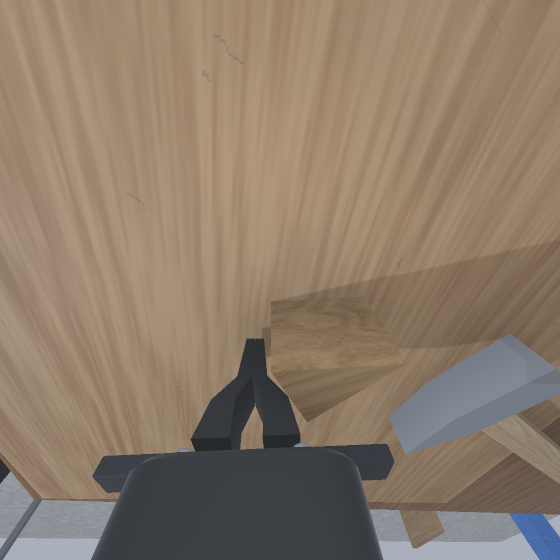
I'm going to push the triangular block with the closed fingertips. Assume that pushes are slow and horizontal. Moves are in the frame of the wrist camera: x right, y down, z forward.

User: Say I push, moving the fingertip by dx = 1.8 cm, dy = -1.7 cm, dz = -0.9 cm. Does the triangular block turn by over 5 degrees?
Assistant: Yes

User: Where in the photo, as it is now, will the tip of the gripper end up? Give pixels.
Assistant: [290, 324]

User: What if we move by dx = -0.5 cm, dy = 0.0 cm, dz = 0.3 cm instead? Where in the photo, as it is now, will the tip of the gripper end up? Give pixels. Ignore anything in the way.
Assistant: [247, 352]
